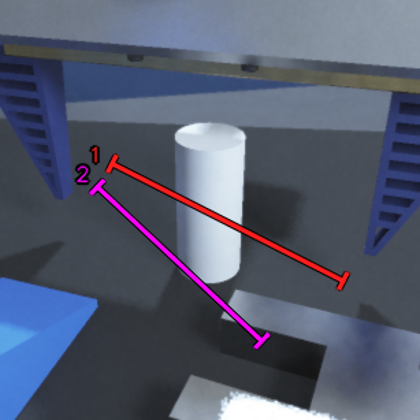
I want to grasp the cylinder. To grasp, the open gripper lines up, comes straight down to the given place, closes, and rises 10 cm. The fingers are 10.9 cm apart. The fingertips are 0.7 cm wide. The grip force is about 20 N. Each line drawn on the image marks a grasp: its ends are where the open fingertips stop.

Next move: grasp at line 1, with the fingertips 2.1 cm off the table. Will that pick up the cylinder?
Yes.
